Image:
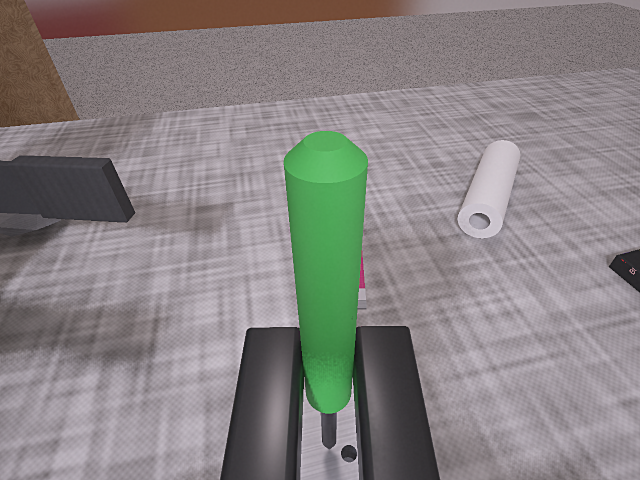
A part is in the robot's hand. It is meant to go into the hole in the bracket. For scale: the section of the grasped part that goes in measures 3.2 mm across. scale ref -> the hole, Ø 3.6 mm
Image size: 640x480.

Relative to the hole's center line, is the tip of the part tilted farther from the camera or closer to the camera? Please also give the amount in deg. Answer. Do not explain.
0 degrees

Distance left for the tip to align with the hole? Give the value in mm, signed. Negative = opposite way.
-4.5

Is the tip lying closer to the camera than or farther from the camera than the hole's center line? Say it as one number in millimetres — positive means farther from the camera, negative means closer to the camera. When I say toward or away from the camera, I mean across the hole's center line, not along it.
0.6
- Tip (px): [329, 448]
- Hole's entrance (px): [349, 453]
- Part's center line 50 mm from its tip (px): [327, 309]
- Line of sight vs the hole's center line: 19 degrees
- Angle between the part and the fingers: 90 degrees
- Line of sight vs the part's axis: 20 degrees
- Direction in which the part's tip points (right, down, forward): [0.01, 0.74, 0.67]

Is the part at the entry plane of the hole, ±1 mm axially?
Yes
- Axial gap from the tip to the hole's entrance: 0.5 mm
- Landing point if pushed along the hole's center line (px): [329, 449]
